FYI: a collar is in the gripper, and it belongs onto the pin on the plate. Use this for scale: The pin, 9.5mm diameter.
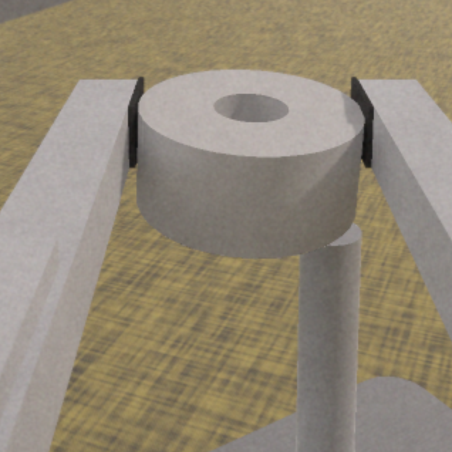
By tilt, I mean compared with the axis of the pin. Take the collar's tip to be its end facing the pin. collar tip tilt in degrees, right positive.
-3
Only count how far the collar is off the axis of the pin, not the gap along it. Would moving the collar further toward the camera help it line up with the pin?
No
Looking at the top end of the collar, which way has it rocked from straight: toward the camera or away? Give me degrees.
Toward the camera, 4°
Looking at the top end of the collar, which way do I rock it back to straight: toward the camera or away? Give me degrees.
Away from the camera, 4°
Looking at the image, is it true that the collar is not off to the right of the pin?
Yes
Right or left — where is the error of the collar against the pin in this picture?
Left
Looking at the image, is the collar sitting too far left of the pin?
Yes
